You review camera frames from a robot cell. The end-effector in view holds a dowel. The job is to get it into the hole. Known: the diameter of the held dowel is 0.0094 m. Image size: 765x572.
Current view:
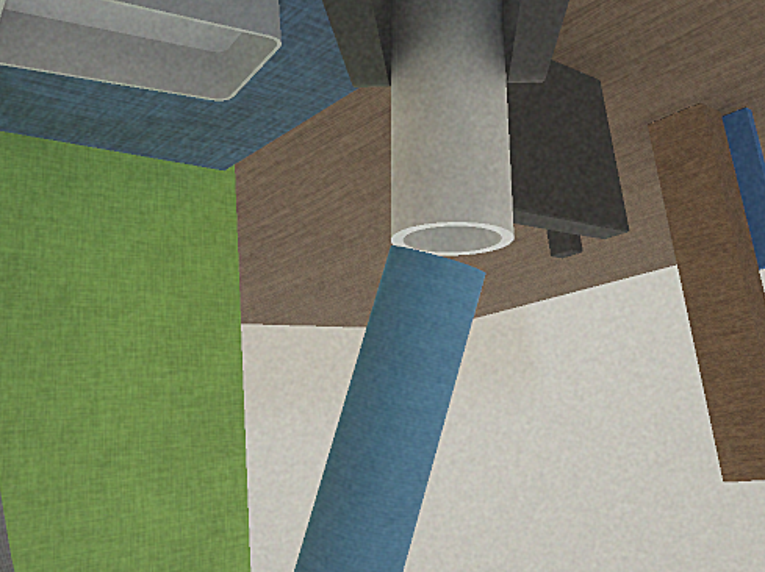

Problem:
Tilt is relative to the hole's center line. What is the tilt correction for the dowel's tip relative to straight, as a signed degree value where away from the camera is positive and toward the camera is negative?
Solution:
+9°
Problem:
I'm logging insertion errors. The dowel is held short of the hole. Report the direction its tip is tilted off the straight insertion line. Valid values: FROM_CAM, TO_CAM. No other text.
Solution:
TO_CAM
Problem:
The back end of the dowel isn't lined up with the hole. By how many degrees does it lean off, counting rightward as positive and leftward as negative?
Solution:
-17°
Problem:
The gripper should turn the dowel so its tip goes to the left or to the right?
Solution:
So the tip goes to the left.
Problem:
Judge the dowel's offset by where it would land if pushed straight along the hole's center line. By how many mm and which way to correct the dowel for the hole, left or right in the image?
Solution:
1.6 mm right
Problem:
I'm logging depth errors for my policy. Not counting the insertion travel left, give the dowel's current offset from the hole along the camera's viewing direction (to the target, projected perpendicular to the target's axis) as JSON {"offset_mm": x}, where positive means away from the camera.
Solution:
{"offset_mm": -22.0}
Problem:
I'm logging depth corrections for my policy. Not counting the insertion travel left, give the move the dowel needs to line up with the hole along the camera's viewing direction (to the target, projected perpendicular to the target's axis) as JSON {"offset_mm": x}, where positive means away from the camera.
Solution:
{"offset_mm": 22.0}
